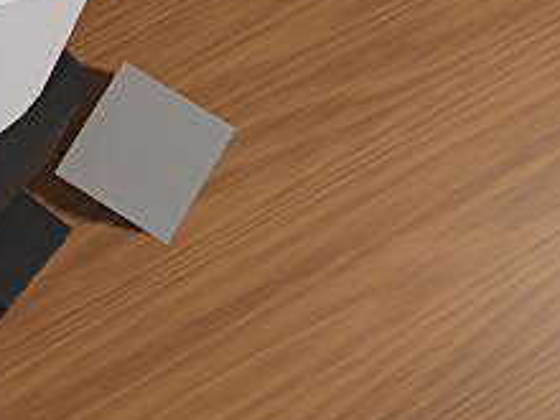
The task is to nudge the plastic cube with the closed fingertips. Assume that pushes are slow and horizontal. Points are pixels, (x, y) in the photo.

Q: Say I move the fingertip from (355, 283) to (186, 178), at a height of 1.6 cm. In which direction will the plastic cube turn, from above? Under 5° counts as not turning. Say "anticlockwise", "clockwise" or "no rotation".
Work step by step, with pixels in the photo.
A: In the photo, it goes mostly left.
The center of mass is at (146, 153).
The push's line passes through the center of mass.
Pushing left, through the center of mass, slides it with almost no turn.
Answer: no rotation
